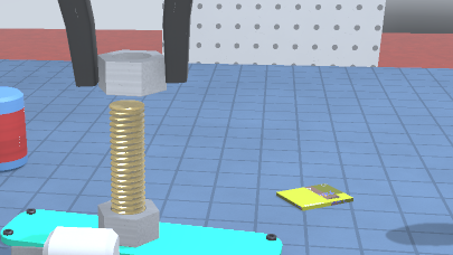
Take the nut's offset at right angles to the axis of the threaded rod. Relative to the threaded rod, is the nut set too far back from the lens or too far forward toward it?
Too far forward toward the lens, 8 mm.
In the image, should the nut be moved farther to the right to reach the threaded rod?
No
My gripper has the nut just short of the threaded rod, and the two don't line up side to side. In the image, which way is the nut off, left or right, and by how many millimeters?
Right, 2 mm
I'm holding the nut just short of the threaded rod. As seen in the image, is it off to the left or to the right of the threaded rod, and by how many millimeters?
To the right, 2 mm
